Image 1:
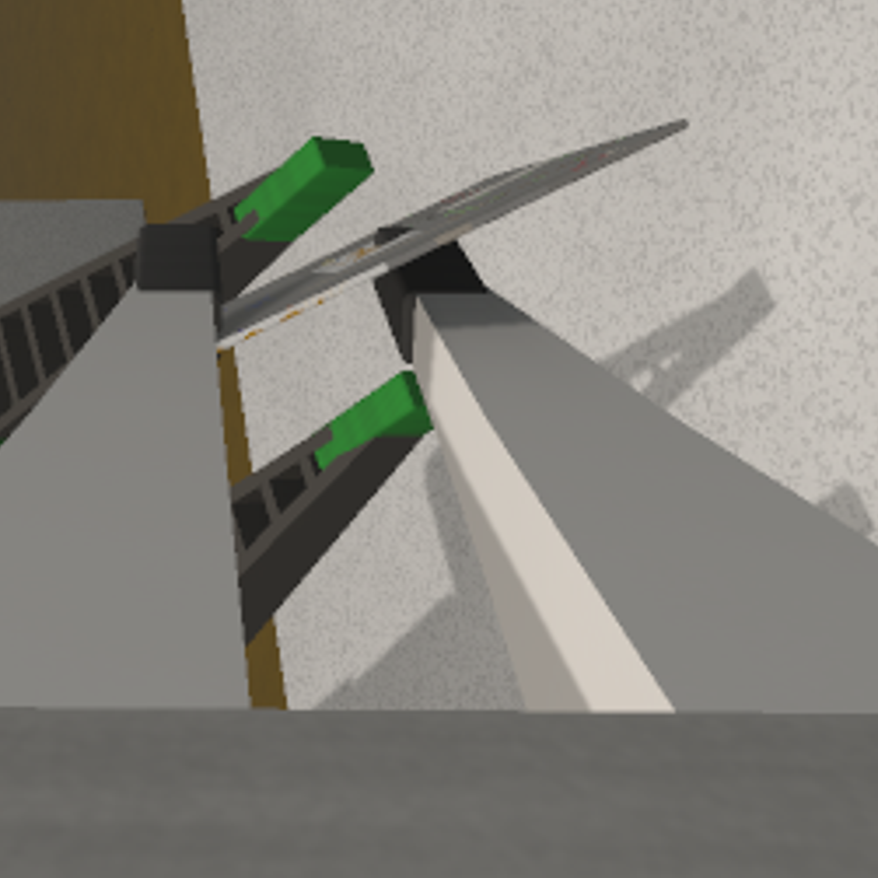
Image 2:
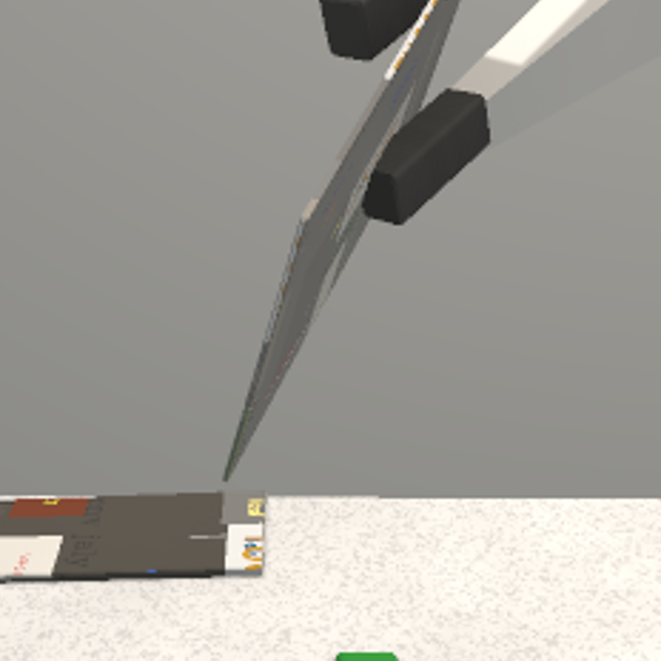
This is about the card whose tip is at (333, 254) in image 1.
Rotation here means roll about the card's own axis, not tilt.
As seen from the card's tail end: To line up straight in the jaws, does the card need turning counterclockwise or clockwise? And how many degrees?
clockwise, 26.0°

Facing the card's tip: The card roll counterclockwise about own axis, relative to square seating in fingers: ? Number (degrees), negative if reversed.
-26.0

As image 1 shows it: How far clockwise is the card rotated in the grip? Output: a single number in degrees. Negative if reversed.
-26.0

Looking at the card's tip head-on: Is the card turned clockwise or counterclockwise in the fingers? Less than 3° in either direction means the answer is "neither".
clockwise
